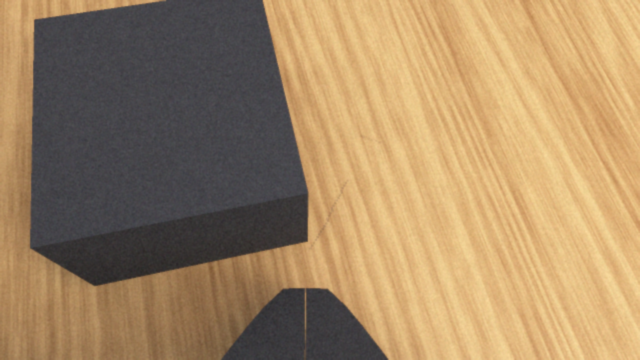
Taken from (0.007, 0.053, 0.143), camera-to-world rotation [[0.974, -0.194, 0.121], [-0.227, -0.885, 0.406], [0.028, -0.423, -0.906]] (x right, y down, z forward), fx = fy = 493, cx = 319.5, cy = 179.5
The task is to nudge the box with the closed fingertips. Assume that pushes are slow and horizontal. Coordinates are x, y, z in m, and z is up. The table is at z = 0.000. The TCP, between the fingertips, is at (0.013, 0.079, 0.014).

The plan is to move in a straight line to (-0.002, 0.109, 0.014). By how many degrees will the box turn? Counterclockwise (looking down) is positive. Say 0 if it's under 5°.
0

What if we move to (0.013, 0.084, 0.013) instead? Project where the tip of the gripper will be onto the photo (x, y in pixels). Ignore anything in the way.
(301, 277)

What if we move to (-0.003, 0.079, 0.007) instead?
(249, 313)
